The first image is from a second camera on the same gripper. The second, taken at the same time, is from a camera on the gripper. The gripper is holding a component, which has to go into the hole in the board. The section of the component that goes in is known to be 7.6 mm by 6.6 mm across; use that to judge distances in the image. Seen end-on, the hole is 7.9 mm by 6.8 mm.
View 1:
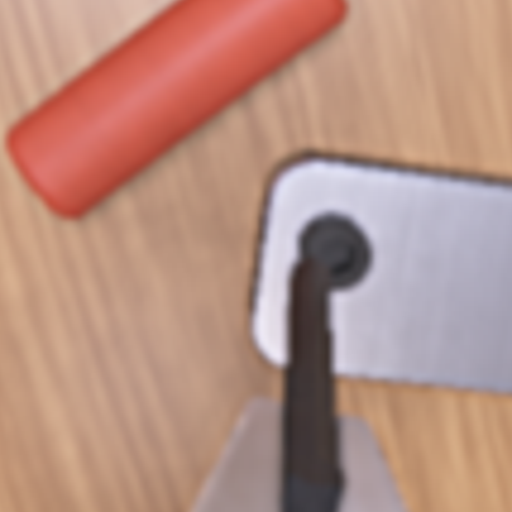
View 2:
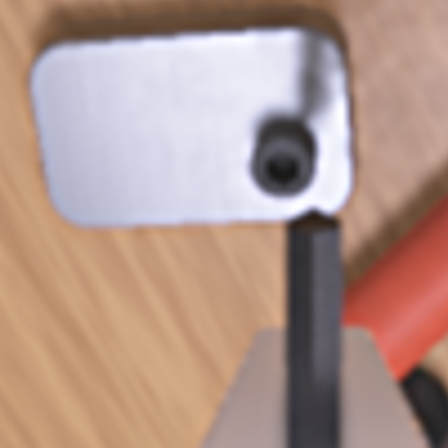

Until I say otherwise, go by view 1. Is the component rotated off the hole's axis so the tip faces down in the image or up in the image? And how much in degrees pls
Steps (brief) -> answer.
Tip at (308, 275)
50 mm back along its center line: (309, 394)
If it were straight, that would be at (342, 355)
The difference has a component of 39.8 px down in the image
At about 7.27 px/mm, that's 39.8 / 7.27 = 5.5 mm
Its back end leans asin(5.5 / 50) = 6° that way, so its tip points up in the image
=> Up, 6 degrees
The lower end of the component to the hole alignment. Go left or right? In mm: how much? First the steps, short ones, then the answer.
Tip at (308, 275), hole at (337, 256)
Gap along the axis ≈ 23.2 mm
Pushed straight in, it lands at (297, 248)
Its miss has a component of 39.9 px left
Scale that way ≈ 5.51 px/mm
Offset = 39.9 / 5.51 = 7.2 mm
=> Right, 7.2 mm
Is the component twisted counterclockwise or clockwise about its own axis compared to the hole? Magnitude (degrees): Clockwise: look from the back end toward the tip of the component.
Hard to tell from this view: probably between 9 degrees clockwise and 19 degrees counterclockwise. A closer look or another angle would help.
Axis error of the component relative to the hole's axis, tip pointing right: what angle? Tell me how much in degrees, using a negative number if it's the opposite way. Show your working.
Tip at (308, 275)
50 mm back along its center line: (309, 394)
If it were straight, that would be at (342, 355)
The difference has a component of 32.3 px left
At about 7.53 px/mm, that's 32.3 / 7.53 = 4.3 mm
Its back end leans asin(4.3 / 50) = 5° that way, so its tip points right
=> 5
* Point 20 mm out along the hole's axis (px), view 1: (349, 280)
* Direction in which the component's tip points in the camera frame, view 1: [0.00, -0.39, 0.92]
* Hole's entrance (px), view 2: (282, 169)
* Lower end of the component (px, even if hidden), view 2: (313, 224)
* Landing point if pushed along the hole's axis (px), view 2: (320, 170)
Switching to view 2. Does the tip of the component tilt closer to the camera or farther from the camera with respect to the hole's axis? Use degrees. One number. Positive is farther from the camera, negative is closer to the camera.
8
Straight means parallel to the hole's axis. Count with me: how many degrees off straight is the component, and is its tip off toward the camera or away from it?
8 degrees, away from the camera.
